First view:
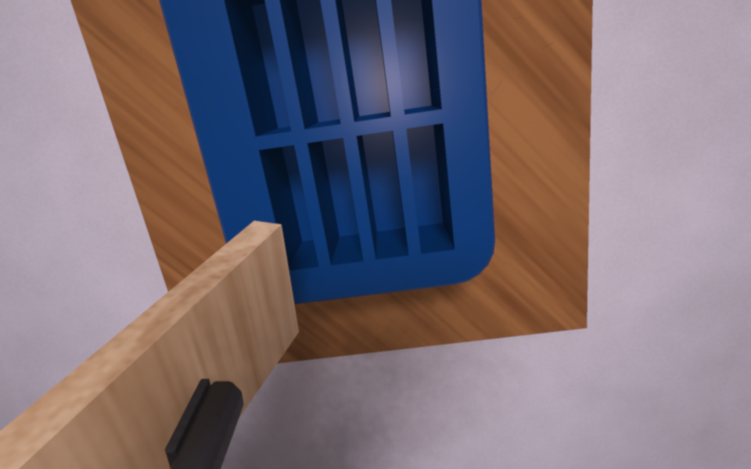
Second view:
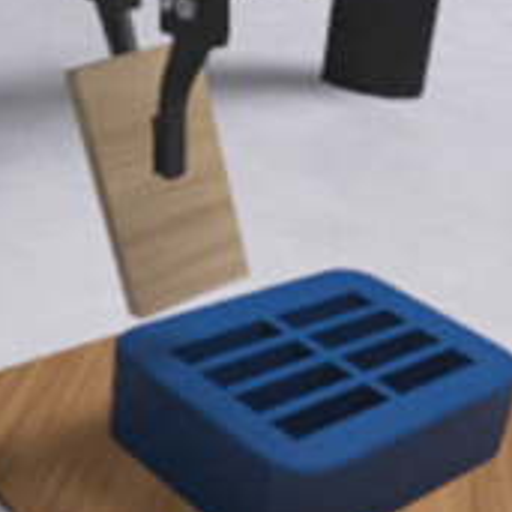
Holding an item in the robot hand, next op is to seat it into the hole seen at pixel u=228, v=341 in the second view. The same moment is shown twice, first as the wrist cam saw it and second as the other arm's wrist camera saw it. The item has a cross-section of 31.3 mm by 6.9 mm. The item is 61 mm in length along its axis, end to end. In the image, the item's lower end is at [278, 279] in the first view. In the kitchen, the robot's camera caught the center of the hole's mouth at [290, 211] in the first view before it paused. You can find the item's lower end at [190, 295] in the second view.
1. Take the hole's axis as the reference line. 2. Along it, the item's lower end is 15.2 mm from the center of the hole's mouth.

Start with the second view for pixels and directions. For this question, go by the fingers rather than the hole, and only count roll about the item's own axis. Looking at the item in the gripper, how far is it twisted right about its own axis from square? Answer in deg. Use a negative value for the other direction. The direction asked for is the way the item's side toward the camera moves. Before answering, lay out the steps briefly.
Across its tip, its midline runs from [135, 318] to [243, 274]
Square in the fingers, that would run from [134, 317] to [244, 274]
So it's rolled about 2° right
Answer: 2
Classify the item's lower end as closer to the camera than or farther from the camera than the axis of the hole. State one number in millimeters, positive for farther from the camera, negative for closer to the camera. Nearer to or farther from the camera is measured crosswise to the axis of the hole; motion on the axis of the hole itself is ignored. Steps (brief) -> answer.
The second view: tip at [190, 295], hole at [228, 341]
The first view: tip at [278, 279], hole at [290, 211]
Let g be the gap along the axis, d the offset away from the second view's camera, and s the offset to the right in the second view
s ≈ -10.7 mm
In the second view it looks 9.9 mm out along the axis: 0.88 g + 0.48 d + 0.01 s = 9.9
In the first view it looks 7.5 mm across the axis (right is positive): -1.0 d - 0.05 s = 7.5
Solving: g = 15.2 mm, d = -7.0 mm
Answer: -7.0
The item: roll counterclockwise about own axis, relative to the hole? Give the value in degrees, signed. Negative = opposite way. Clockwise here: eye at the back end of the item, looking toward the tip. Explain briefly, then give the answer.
Across its tip, its midline runs from [135, 318] to [243, 274]
Matched to the hole, that would run from [140, 319] to [237, 273]
So it's rolled about 8° clockwise
Answer: -8
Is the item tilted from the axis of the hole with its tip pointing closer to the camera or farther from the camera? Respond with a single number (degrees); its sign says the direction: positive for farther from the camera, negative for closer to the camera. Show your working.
If it were straight, the item would be seen about 64° from end-on
It's seen about 73° from end-on
Its back end leans 73 - 64 = 9° farther from the camera, so its tip points closer to the camera
Answer: -9
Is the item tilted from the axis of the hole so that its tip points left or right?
right
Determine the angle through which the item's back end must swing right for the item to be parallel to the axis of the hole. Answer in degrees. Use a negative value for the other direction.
19
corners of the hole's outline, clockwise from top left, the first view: [258, 150], [294, 144], [319, 266], [286, 271]
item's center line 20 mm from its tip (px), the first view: [228, 336]
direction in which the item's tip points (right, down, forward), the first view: [0.32, -0.48, 0.82]
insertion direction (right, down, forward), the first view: [0.02, -0.32, 0.95]
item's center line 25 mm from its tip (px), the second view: [166, 197]
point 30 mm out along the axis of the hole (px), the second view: [242, 234]
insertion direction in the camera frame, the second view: [-0.10, 0.81, 0.57]
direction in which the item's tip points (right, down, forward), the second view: [0.22, 0.88, 0.43]
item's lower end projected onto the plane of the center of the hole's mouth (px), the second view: [184, 349]
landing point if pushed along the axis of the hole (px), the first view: [291, 256]
